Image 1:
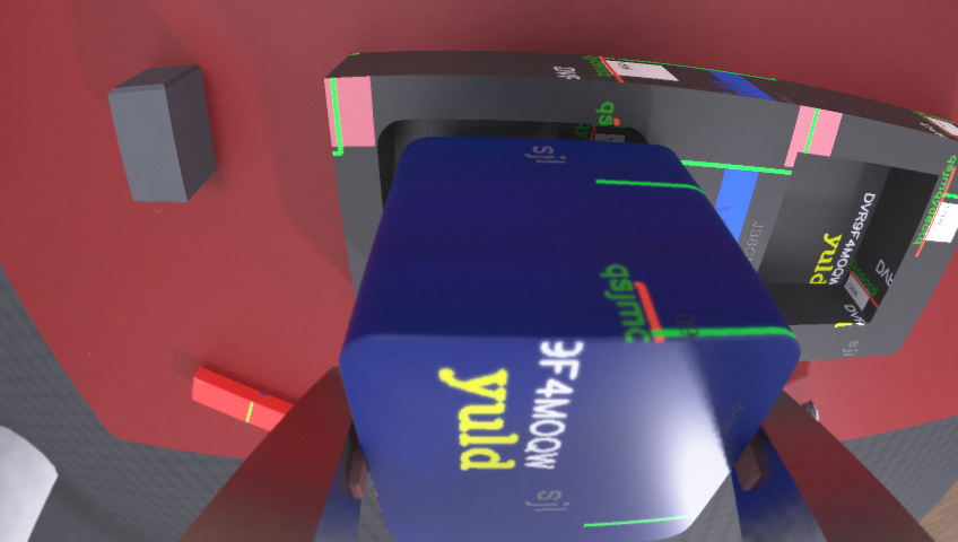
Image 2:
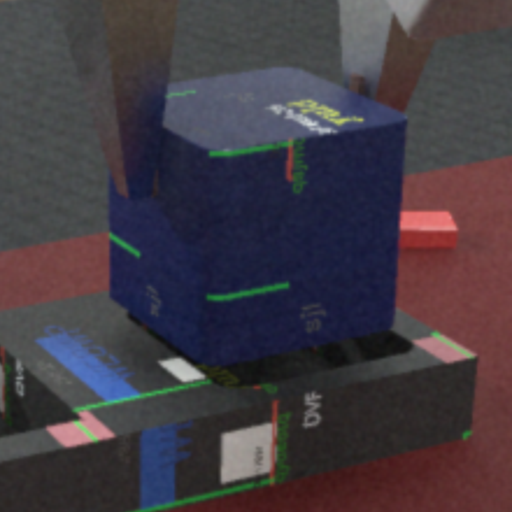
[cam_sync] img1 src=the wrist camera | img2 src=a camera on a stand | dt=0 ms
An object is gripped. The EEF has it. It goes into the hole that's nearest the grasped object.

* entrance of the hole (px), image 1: [510, 239]
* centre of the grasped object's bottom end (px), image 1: [536, 257]
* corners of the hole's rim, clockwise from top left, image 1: [374, 120], [653, 128], [611, 332], [396, 328]
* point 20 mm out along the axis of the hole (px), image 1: [513, 293]
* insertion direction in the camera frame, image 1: [0.02, -0.60, 0.80]
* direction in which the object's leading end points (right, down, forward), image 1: [0.01, -0.60, 0.80]
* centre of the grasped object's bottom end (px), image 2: [248, 310]
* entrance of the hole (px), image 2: [267, 329]
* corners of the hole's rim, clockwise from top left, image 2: [117, 311], [302, 275], [423, 349], [226, 392]
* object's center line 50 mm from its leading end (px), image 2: [253, 126]
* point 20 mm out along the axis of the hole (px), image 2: [269, 259]
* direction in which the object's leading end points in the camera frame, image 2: [0.02, 0.90, 0.43]
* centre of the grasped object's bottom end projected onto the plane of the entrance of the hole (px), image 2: [247, 333]
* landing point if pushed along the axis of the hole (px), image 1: [534, 241]

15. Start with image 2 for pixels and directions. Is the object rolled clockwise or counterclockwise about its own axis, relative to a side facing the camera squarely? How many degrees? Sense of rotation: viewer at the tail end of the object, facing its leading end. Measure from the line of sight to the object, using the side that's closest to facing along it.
counterclockwise, 31.2 degrees

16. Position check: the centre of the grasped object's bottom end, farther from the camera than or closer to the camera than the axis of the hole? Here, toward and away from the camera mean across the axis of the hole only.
closer
